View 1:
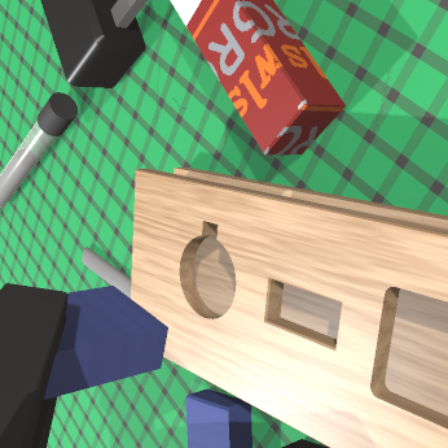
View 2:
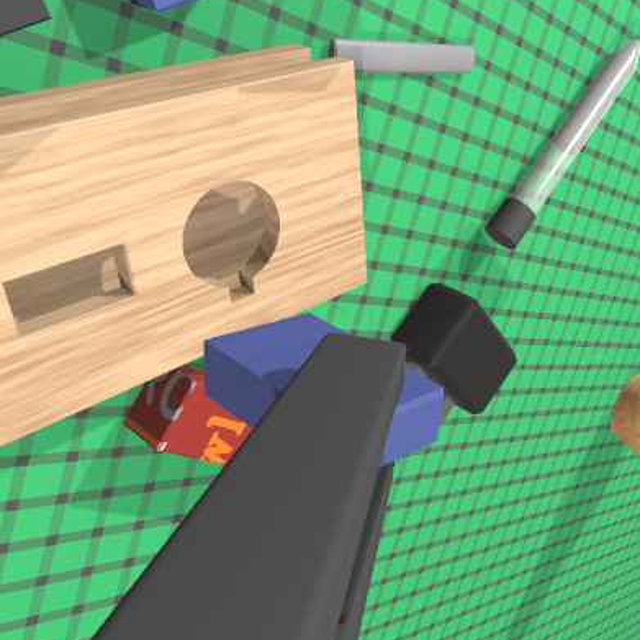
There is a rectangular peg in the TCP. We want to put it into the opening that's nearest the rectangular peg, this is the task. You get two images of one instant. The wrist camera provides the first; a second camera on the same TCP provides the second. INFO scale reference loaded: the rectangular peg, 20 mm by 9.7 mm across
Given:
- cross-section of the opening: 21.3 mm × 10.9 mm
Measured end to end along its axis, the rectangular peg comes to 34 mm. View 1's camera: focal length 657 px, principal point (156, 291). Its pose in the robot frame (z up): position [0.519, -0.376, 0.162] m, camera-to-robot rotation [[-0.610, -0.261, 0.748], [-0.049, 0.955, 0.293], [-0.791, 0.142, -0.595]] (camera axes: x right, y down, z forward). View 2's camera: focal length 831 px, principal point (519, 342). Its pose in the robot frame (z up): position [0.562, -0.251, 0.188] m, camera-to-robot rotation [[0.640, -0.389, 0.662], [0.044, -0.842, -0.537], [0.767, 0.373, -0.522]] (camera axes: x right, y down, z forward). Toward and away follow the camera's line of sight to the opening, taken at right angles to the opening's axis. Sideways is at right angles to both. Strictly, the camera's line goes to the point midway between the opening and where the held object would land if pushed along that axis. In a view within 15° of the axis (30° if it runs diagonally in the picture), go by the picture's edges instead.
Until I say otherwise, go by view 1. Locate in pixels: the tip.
(139, 324)
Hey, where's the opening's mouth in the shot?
(300, 312)
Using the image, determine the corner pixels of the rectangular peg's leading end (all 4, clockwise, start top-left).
(117, 289), (168, 328), (162, 362), (113, 321)
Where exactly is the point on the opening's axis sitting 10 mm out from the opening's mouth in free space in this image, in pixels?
(271, 319)
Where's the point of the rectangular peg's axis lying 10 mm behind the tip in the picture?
(99, 333)
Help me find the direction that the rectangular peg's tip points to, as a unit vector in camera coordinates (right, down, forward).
[0.79, -0.14, 0.60]
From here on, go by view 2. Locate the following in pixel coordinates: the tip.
(255, 349)
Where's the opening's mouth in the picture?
(73, 290)
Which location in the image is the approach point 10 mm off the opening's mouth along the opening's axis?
(101, 310)
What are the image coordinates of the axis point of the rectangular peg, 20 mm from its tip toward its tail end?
(334, 399)
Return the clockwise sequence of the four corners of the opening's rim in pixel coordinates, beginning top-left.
(3, 284), (123, 245), (135, 296), (21, 338)
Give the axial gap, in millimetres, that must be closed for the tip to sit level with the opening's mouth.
39 mm
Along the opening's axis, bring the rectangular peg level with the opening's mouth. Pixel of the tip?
(132, 272)
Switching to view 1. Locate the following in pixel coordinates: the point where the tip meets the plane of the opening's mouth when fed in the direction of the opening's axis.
(266, 297)
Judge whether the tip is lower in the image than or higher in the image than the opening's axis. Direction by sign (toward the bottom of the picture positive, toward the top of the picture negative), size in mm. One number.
-5
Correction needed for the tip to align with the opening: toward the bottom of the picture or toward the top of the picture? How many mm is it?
5 mm down
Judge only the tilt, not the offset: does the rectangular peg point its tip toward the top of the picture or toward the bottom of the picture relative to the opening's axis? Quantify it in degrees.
0 degrees
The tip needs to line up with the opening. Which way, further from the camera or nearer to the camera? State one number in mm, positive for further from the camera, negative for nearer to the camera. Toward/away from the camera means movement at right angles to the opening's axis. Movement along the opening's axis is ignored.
-10
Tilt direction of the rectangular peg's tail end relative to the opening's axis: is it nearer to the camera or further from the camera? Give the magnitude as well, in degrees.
0 degrees
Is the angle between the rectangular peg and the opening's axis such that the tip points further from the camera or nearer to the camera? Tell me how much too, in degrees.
0 degrees
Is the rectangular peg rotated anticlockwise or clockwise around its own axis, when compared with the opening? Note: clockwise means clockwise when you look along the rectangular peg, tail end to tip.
Clockwise
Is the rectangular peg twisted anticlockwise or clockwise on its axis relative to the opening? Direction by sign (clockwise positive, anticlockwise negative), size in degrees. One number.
10
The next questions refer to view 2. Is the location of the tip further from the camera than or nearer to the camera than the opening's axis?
Further
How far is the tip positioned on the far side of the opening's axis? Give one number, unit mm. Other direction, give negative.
7
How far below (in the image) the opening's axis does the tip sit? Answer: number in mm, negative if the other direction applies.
-9
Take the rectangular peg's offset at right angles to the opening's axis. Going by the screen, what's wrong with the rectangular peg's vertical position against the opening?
It's high
